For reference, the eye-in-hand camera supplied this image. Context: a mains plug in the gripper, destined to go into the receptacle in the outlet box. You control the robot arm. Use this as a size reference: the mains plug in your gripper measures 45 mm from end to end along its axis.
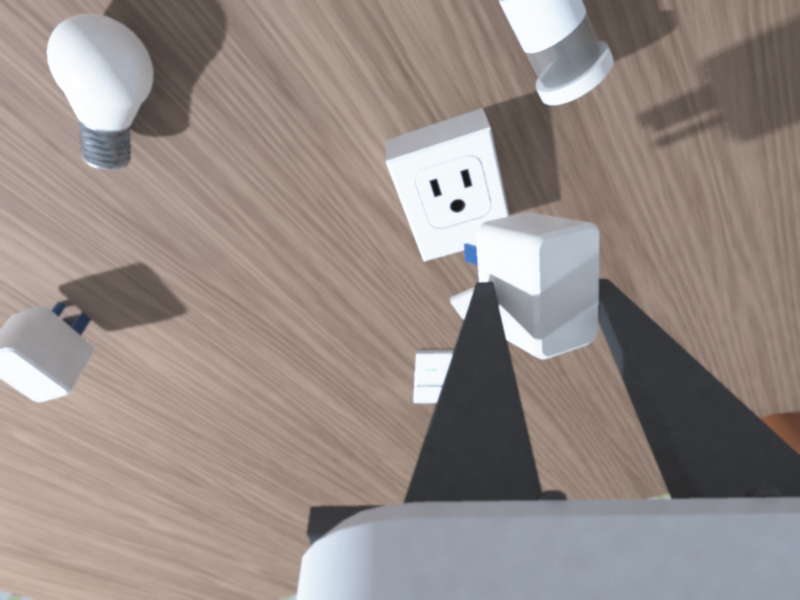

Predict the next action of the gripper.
Tilt the mains plug's back end 28 degrees left and 19 degrees farther from the camera, pivoting on its tip. Twist it 16 degrees counterclockwise, as seen from its back end. Shift the mains plug 5 mm left and 7 mm closer to the camera. Then push it straight in.
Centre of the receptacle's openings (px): x=454, y=194
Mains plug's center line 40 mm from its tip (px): x=557, y=289
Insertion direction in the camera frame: [-0.02, -0.67, 0.74]
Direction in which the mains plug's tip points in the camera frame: [-0.39, -0.27, 0.88]
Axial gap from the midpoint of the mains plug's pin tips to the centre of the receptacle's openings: 38 mm
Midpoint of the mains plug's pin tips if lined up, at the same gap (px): x=465, y=248
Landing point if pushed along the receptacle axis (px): x=468, y=206
